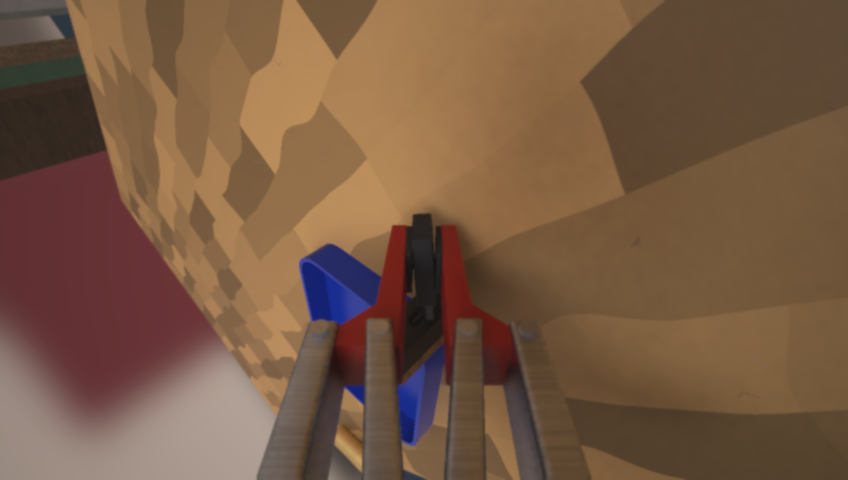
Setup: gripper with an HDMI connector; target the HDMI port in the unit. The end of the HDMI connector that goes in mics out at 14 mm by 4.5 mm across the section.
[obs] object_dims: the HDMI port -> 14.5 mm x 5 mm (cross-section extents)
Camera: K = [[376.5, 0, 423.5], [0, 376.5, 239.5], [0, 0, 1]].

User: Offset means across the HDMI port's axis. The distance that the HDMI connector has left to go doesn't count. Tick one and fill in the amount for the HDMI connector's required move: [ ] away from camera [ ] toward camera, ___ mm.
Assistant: Away from camera, 2 mm
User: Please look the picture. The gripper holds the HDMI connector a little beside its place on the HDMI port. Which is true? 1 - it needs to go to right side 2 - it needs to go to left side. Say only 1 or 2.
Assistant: 2
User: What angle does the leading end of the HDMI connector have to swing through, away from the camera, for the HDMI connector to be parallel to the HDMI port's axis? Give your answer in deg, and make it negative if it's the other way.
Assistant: 1.3
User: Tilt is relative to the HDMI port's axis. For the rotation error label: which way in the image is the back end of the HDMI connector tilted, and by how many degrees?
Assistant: Left, 1.7°
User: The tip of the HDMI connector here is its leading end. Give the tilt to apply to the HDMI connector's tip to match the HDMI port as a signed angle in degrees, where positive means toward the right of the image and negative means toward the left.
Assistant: -1.7°
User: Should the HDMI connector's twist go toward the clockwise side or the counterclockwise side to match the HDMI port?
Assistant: clockwise
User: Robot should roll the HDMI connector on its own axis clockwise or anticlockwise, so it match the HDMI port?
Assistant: clockwise
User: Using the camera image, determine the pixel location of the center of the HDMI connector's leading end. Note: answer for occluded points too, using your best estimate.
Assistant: [427, 306]
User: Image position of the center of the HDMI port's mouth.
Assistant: [420, 313]
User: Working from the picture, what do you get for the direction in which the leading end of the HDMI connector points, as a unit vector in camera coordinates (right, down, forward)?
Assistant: [0.06, 0.81, 0.58]
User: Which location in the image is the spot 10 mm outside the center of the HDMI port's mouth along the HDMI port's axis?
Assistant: [420, 296]
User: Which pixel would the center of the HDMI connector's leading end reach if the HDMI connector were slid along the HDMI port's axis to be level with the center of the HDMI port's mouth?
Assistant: [428, 317]
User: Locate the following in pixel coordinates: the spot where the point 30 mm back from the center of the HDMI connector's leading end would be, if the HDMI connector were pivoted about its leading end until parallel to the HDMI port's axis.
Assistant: [425, 247]
